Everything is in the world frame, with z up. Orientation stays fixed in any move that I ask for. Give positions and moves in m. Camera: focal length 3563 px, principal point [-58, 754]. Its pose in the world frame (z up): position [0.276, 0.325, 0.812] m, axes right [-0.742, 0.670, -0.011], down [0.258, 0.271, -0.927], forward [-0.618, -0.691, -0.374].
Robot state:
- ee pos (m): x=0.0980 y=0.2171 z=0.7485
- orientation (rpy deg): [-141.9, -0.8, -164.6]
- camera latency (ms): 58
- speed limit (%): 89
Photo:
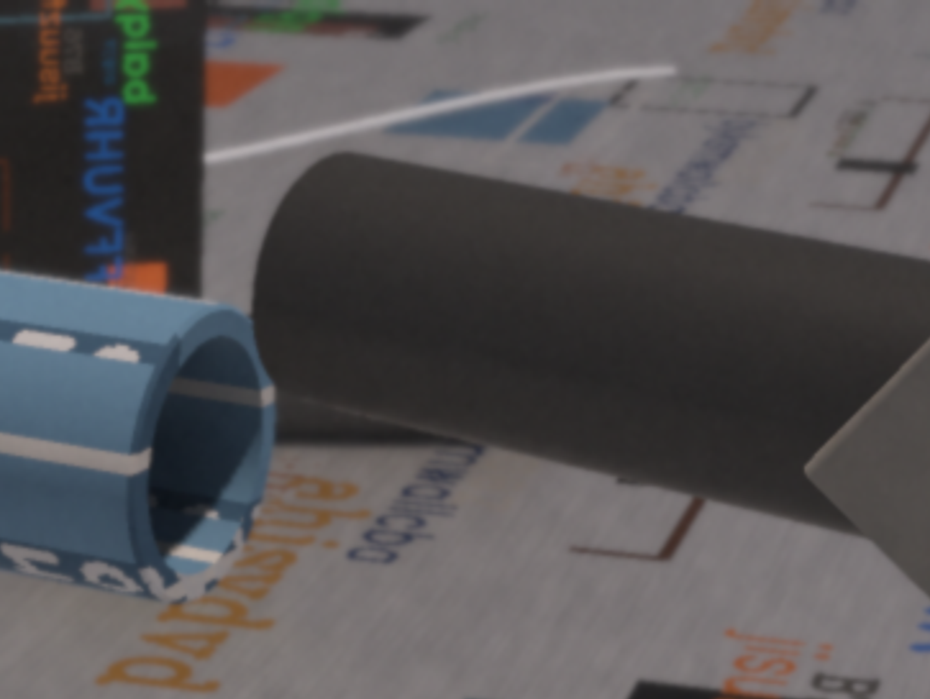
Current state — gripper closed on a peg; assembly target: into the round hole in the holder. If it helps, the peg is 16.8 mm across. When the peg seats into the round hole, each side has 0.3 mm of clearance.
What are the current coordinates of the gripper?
x=0.0980 y=0.2171 z=0.7485
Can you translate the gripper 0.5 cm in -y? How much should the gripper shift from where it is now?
x=0.0000 y=-0.0050 z=0.0000
